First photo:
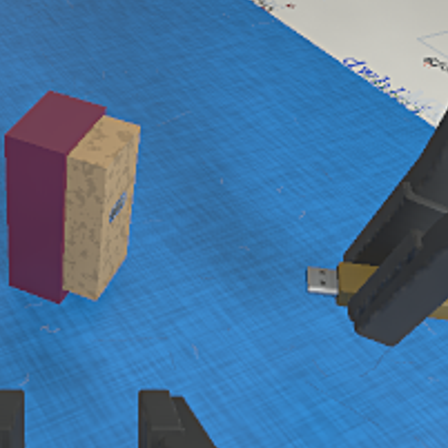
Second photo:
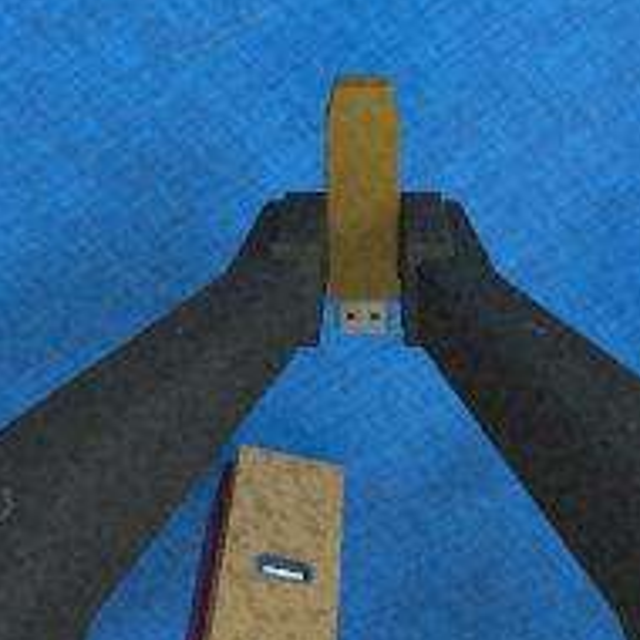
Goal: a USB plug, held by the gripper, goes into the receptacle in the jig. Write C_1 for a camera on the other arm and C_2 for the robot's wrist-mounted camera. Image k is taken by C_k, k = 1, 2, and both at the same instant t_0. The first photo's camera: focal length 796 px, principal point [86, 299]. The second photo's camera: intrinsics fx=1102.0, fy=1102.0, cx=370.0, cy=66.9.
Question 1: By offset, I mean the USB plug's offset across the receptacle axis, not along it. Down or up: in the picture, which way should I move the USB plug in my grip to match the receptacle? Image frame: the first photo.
up
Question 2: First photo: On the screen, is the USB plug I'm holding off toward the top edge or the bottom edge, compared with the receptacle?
bottom
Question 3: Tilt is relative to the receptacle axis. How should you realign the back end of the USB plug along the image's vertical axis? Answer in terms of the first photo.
Tilt it down
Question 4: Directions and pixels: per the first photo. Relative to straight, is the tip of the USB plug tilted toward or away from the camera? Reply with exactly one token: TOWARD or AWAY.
TOWARD
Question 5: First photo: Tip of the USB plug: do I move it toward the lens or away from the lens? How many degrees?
Away from the lens, 12°
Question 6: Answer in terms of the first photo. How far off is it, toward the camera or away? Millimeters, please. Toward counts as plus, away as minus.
-2.6 mm
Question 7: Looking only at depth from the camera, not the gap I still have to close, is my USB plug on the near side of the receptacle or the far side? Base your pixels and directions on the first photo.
It's on the far side.
